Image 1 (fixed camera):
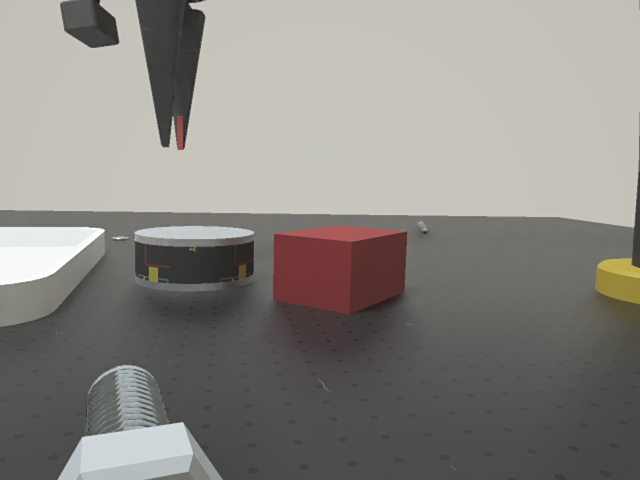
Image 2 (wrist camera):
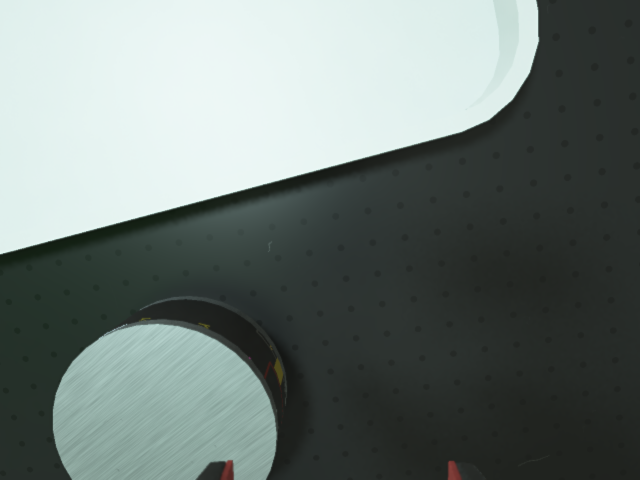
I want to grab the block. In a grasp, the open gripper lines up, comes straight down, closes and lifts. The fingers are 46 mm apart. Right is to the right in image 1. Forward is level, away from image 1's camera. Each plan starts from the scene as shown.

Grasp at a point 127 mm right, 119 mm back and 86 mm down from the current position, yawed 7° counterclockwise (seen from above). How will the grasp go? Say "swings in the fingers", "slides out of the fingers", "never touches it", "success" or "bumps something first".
bumps something first

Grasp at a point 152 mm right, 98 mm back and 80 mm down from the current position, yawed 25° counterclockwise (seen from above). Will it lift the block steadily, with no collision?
No

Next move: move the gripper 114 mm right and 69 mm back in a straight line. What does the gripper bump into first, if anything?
Nothing
